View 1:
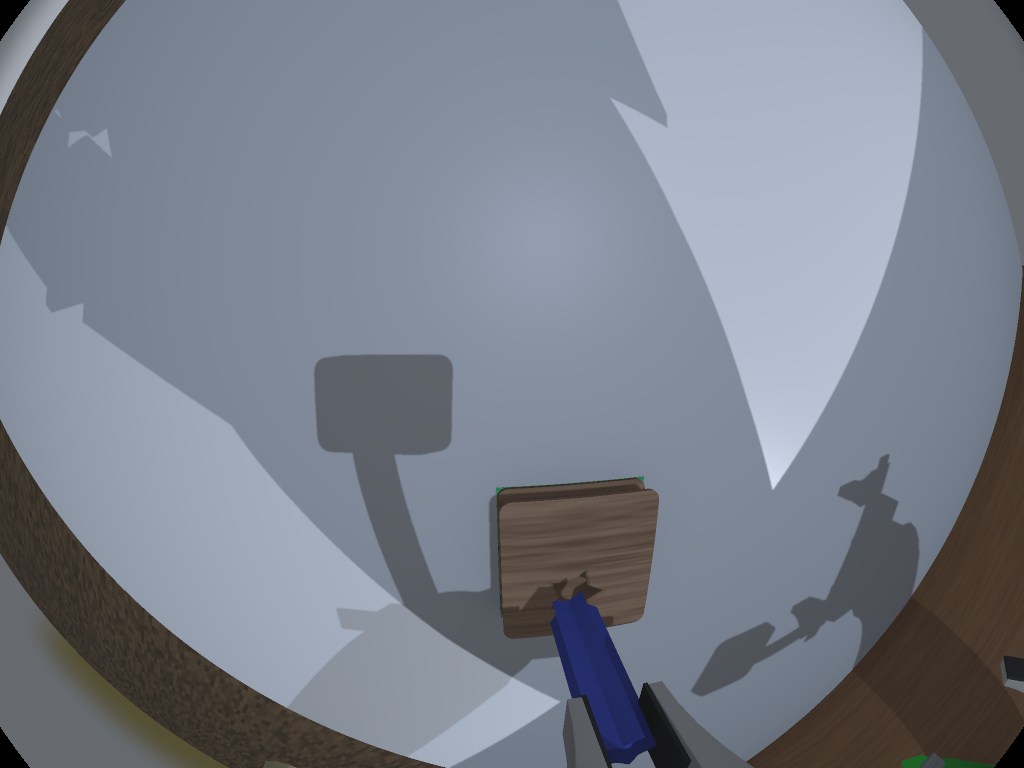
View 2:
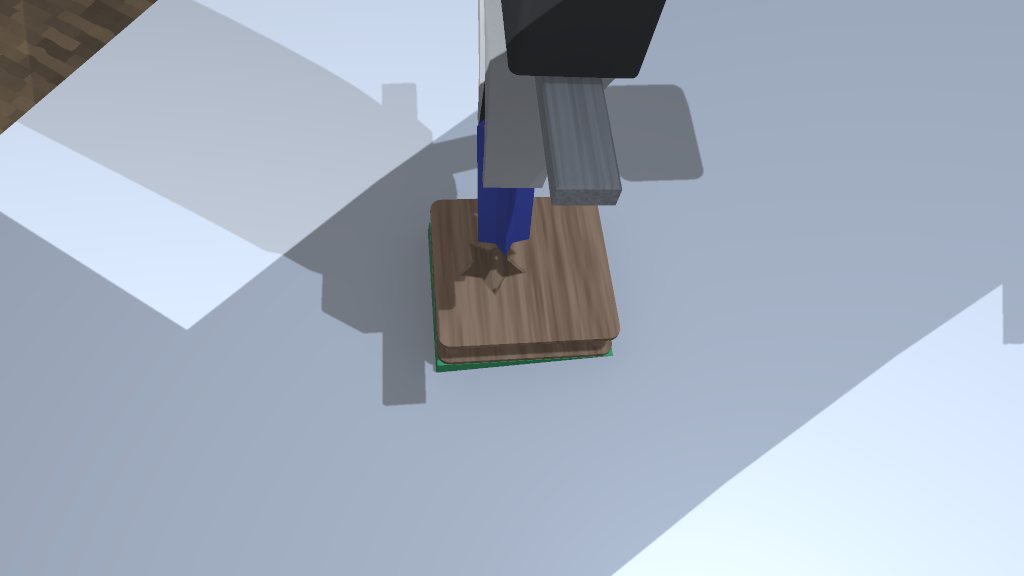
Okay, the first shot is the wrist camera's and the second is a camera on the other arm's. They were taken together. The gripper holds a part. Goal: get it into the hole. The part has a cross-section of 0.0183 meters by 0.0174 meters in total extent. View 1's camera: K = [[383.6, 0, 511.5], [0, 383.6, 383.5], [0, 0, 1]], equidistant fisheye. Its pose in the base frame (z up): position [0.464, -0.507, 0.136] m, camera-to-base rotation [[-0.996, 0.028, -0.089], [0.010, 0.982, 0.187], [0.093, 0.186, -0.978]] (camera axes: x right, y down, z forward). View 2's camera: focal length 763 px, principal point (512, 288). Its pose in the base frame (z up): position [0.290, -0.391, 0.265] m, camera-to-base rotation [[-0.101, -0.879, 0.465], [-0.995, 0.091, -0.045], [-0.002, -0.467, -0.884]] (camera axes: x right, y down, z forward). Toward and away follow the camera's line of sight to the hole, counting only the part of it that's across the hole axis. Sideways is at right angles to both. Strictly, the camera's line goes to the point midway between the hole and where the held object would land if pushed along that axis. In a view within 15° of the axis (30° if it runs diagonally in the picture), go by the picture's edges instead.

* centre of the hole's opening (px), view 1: (575, 595)
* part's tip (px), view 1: (571, 610)
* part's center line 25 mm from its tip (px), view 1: (589, 657)
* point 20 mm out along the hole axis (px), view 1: (588, 625)
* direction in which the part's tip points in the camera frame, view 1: [-0.10, -0.15, 0.98]
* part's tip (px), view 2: (503, 233)
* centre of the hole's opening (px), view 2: (491, 264)
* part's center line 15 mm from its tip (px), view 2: (504, 209)
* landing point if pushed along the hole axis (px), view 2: (499, 252)
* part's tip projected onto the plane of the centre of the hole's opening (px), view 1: (564, 590)
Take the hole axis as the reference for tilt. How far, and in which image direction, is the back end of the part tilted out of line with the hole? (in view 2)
4° to the left
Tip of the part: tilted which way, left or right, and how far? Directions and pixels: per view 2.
4° to the right
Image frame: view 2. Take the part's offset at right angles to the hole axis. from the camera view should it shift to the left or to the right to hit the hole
to the left
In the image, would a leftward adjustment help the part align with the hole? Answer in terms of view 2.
Yes
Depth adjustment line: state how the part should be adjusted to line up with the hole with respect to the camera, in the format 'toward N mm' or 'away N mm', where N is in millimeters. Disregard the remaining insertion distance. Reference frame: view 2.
toward 5.4 mm
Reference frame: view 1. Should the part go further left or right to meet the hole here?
right
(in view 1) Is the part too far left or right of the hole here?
left
